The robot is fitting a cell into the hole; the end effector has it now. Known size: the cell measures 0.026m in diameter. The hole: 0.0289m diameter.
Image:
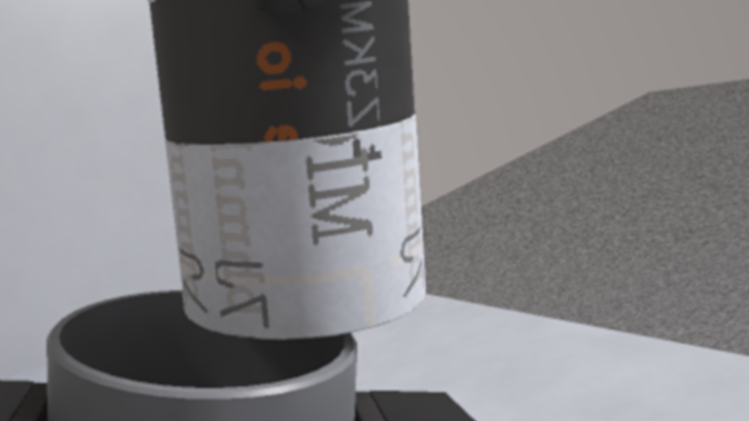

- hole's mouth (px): x=201, y=332
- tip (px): x=303, y=299
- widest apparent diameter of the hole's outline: 285 px
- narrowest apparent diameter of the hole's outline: 96 px
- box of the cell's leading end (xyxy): [185, 265, 425, 341]
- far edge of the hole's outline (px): x=210, y=292
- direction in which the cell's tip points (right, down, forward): [0.11, 0.97, 0.21]
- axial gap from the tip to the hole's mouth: 1.6 mm
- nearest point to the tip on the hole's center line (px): x=202, y=317
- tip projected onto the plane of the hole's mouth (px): x=302, y=313
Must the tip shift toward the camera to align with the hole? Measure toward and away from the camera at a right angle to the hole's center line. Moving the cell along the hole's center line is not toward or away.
yes
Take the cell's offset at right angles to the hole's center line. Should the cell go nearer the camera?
Yes
